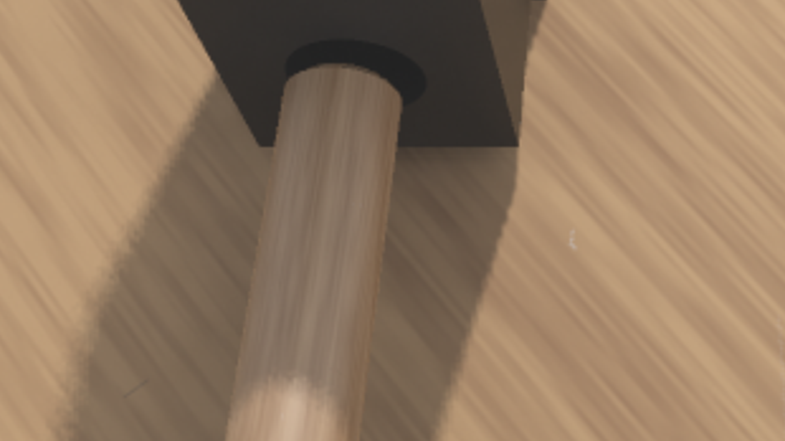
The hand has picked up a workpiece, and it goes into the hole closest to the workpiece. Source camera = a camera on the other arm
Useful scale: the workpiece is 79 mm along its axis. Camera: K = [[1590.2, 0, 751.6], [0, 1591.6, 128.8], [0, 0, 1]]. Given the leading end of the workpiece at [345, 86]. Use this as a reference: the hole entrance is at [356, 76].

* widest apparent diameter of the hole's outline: 142 px
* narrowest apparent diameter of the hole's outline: 69 px
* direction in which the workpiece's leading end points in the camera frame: [0.00, -0.87, 0.49]
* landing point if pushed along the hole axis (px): [346, 77]
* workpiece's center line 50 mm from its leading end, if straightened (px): [302, 374]
